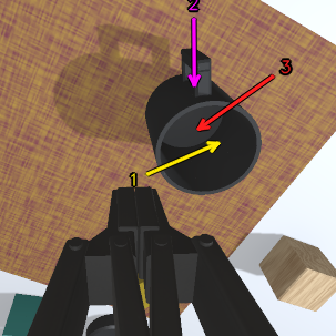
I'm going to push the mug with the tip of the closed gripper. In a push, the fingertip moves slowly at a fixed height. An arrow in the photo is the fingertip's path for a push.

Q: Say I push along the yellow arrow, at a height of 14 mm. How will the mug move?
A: It slides, and turns counterclockwise by about 55° (seen from above).
